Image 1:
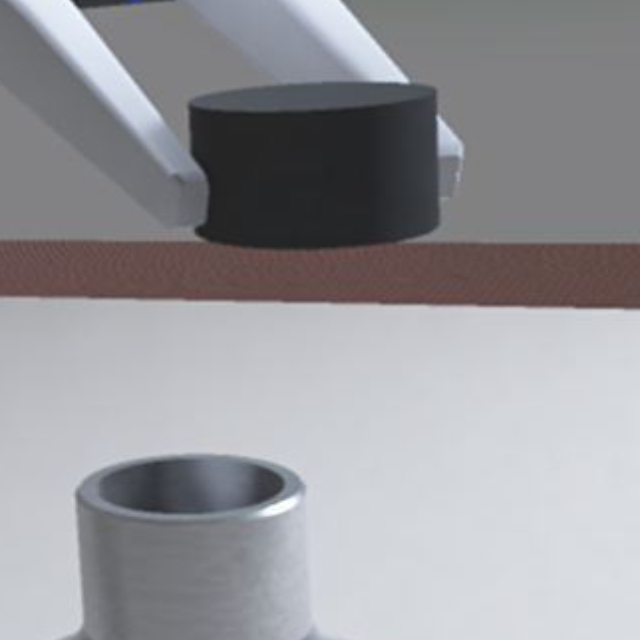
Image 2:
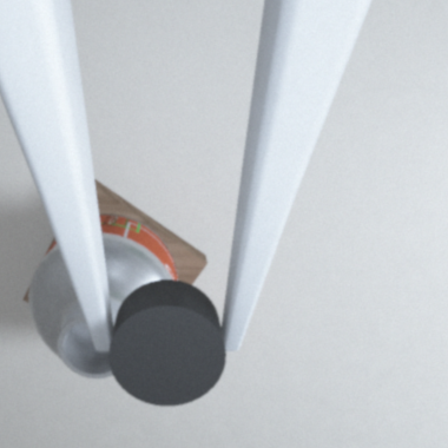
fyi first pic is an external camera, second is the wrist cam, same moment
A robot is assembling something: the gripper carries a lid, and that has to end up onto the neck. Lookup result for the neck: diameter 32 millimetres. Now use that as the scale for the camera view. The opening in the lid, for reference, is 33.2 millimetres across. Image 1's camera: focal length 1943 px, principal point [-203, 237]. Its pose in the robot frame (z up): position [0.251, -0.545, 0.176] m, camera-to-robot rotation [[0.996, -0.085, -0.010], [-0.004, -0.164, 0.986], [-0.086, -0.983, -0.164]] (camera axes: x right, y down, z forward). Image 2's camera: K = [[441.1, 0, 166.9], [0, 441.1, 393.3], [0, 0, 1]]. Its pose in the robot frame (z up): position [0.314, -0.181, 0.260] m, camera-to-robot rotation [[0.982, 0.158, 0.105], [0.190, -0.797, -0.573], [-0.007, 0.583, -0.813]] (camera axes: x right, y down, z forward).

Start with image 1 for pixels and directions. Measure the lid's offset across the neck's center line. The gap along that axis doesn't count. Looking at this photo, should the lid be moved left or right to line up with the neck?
It should be moved left.

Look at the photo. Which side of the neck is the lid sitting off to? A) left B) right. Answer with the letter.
B

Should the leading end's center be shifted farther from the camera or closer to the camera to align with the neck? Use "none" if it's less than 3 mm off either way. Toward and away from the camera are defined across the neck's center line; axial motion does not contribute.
Closer

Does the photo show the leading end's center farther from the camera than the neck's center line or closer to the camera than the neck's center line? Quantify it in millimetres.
36 mm farther
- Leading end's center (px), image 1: [315, 227]
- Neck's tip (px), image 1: [189, 485]
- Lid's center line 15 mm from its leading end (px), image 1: [311, 130]
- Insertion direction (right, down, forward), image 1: [0.09, 0.98, 0.16]
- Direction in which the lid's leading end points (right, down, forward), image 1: [0.08, 0.98, 0.17]
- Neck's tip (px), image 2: [93, 349]
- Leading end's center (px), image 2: [167, 329]
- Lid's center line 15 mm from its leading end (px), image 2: [167, 351]
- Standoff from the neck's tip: 29 mm
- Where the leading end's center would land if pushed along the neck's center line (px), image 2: [167, 295]
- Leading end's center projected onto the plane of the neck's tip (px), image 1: [323, 413]
